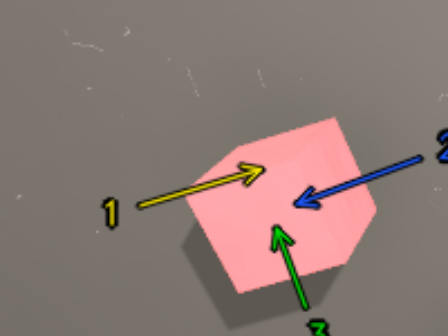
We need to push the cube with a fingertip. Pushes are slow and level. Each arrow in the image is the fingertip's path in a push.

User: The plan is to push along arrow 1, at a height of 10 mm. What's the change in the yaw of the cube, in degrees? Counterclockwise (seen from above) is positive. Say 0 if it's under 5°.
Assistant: -27

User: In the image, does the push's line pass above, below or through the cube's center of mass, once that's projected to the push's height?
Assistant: Above it
